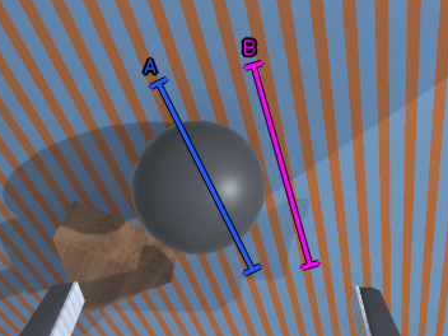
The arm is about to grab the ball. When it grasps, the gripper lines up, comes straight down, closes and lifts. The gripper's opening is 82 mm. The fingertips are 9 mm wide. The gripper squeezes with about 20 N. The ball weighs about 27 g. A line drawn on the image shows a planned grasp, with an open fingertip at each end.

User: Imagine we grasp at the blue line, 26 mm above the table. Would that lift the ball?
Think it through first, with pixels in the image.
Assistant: Open fingertips: [158, 83] and [252, 269]
Way in: clear.
The fingers overlap it by 18 mm from their tips.
Width at the pads: 42 mm
Once gripped, the pads press on it about 10° from head-on.
Weight: about 27 g
Center of mass: [199, 186], 5 mm horizontally from the middle of where it's gripped
The pads can hold that.
Answer: Yes
